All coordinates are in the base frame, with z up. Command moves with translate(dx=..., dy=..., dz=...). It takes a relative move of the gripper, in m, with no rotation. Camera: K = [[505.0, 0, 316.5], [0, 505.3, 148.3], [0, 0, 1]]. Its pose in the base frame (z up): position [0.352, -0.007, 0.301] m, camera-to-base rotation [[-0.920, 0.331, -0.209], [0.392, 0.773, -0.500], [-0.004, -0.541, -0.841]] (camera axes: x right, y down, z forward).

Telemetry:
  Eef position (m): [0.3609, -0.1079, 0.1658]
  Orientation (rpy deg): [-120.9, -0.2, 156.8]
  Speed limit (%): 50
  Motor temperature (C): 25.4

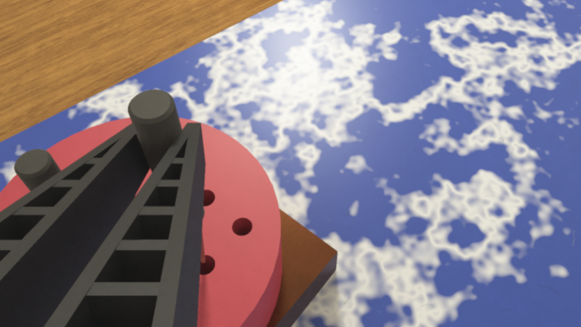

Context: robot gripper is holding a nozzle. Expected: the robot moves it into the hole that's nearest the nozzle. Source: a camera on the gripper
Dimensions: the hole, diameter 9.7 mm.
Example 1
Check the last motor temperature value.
25.4 C
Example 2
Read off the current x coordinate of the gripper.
0.3609
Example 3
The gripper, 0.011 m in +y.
translate(dx=0.0000, dy=0.0110, dz=0.0000)
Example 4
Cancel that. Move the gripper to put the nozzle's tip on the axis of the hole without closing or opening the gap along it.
translate(dx=0.0001, dy=0.0002, dz=0.0000)
